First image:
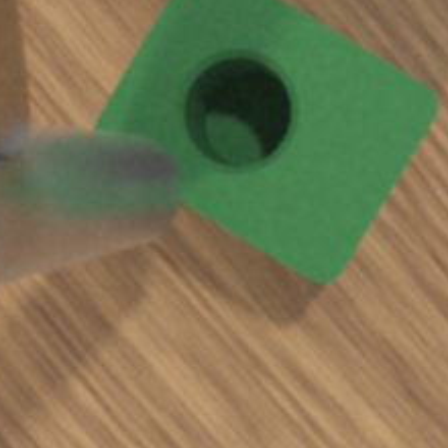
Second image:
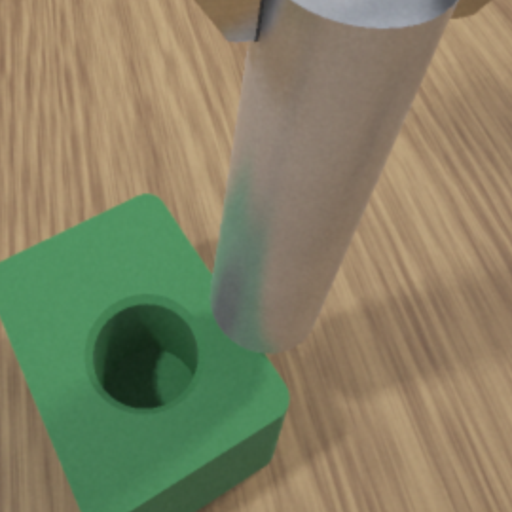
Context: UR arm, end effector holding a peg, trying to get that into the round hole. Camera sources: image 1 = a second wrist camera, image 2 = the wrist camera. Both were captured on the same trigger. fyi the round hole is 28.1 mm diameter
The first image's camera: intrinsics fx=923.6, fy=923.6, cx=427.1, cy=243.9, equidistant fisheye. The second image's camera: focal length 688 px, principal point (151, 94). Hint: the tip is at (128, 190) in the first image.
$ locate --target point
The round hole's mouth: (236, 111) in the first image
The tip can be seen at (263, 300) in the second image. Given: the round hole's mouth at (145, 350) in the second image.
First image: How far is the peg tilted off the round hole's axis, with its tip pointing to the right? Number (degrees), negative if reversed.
3
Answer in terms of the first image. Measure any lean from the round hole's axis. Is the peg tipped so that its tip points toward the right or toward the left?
Its tip points toward the right.
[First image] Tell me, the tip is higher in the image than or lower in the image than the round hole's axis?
lower
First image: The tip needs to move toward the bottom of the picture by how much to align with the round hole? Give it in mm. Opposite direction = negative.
-19.5
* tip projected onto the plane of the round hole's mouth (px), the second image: (258, 330)
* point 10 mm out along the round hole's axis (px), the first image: (230, 108)
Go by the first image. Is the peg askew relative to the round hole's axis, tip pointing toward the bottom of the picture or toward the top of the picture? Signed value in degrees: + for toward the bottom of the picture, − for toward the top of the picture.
-1
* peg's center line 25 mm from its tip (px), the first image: (92, 192)
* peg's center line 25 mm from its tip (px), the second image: (277, 250)
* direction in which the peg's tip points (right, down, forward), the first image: [-0.01, -0.08, 1.00]
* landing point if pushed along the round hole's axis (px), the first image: (145, 189)
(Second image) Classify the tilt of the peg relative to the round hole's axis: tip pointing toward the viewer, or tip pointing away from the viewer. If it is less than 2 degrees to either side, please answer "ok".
ok
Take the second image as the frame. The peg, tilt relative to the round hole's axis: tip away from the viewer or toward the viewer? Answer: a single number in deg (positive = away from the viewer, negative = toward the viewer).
1
